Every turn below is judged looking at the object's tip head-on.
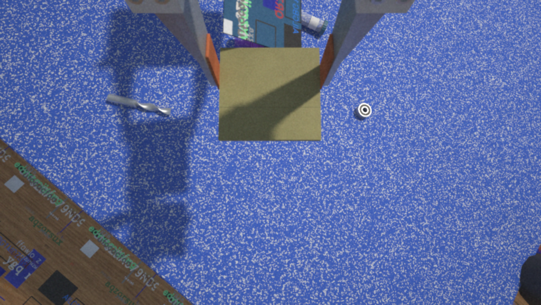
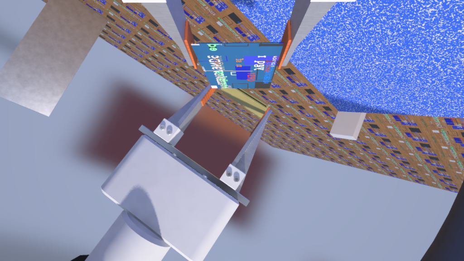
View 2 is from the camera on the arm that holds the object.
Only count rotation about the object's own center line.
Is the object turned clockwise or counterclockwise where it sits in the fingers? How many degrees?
1° counterclockwise
